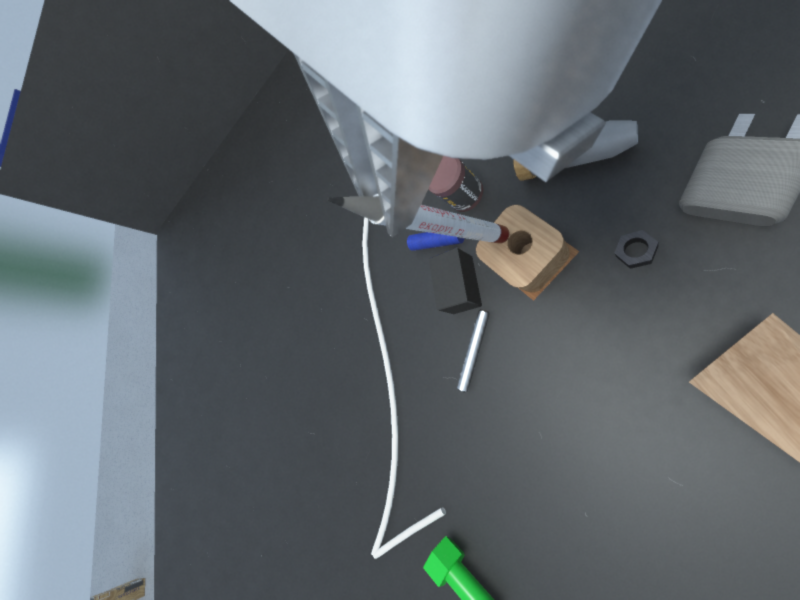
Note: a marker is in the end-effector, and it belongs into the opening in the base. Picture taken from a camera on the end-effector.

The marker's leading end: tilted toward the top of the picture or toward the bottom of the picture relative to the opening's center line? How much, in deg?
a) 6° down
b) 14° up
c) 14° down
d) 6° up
d
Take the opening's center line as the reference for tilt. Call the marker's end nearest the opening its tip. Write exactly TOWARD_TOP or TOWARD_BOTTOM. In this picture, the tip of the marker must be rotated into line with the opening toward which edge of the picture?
TOWARD_BOTTOM
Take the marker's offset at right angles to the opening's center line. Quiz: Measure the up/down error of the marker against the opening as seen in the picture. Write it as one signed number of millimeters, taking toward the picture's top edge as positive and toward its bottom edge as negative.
+5.5 mm
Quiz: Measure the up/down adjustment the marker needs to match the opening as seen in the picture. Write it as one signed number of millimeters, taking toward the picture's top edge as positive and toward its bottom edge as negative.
-5.5 mm
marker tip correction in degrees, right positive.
-11
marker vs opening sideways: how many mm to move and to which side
10.1 mm, right
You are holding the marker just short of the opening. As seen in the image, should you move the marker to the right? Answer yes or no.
Yes
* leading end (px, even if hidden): [501, 234]
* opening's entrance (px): [519, 242]
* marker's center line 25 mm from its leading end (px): [482, 230]
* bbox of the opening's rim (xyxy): [507, 230, 532, 254]
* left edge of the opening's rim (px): [507, 243]
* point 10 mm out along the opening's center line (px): [515, 238]
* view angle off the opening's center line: 17°
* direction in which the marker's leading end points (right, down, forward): [0.67, -0.05, 0.74]
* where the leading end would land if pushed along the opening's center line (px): [503, 235]
